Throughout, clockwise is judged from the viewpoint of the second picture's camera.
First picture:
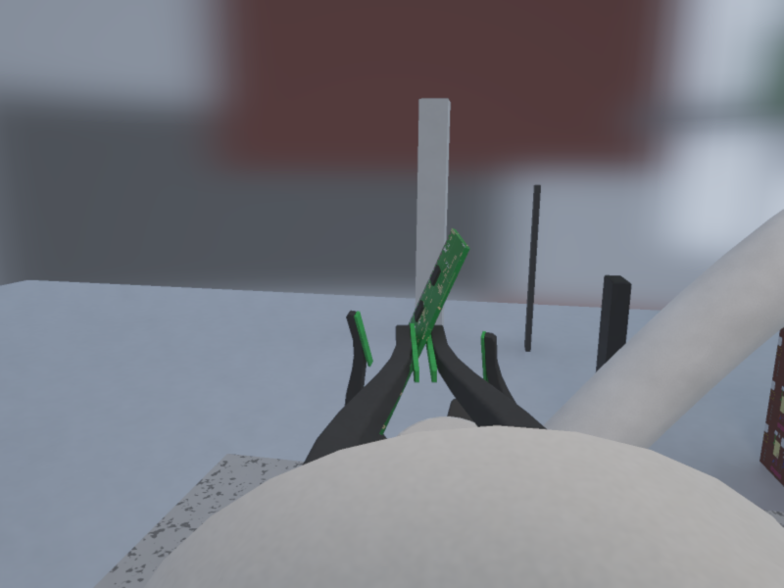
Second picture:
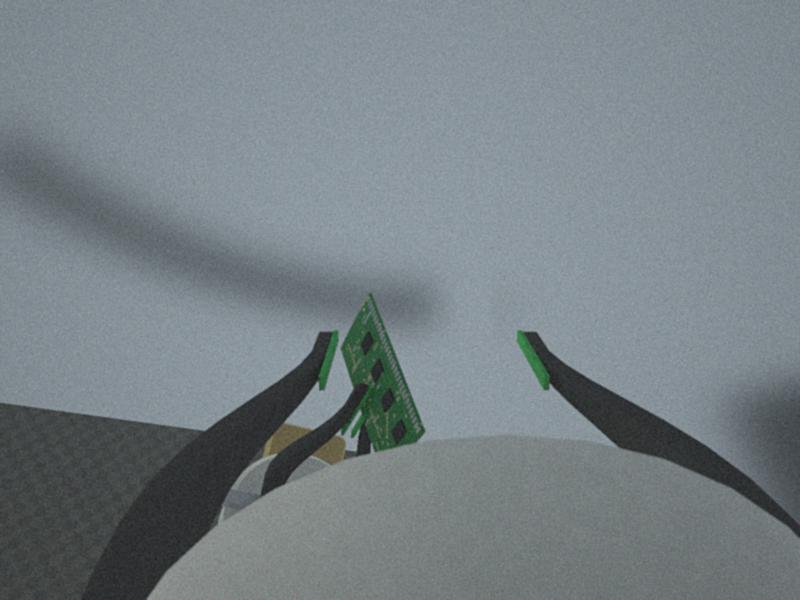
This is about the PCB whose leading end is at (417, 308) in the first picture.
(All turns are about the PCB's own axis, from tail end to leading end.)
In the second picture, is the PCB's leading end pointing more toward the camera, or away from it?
toward

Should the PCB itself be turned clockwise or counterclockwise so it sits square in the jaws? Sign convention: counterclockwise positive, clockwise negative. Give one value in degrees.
-23
